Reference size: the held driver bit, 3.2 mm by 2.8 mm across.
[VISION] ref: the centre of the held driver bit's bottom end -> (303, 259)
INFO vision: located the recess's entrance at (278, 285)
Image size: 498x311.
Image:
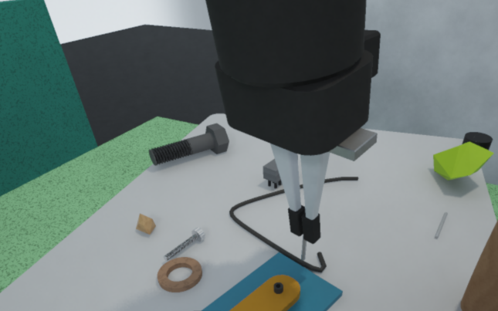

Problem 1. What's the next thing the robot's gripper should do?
Tilt the held driver bit's top 2 degrees left and 2 degrees to the near side, pivoting on its leading end. Shift the held driver bit 0.0178 m left and 0.0259 m to the near side. Then guide it straight in.
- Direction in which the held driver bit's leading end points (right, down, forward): [-0.03, 0.80, 0.60]
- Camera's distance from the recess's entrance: 25.3 cm
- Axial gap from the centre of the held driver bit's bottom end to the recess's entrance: 0.0011 m
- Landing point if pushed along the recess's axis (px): (302, 260)
